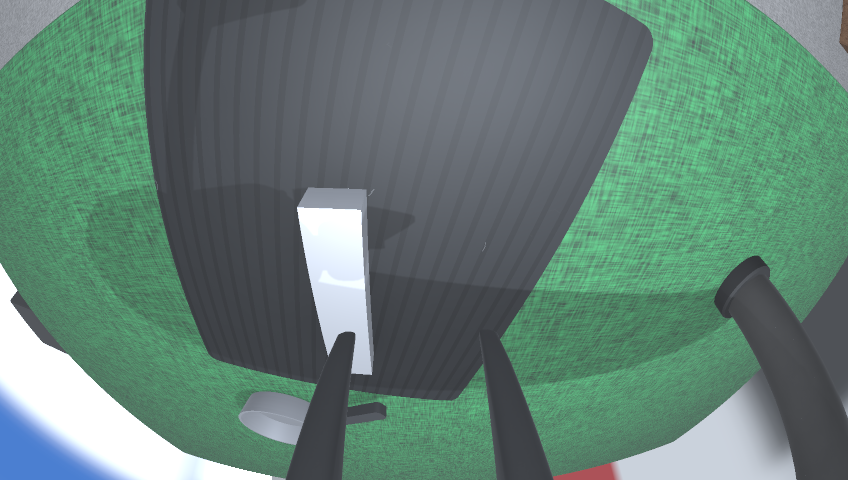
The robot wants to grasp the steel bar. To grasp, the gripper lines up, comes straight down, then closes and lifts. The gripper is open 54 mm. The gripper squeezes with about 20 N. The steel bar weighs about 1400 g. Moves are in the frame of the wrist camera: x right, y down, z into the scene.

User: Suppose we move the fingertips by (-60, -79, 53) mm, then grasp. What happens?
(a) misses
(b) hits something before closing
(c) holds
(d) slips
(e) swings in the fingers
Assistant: a

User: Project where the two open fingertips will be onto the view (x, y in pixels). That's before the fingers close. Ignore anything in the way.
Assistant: (280, 179) and (363, 174)
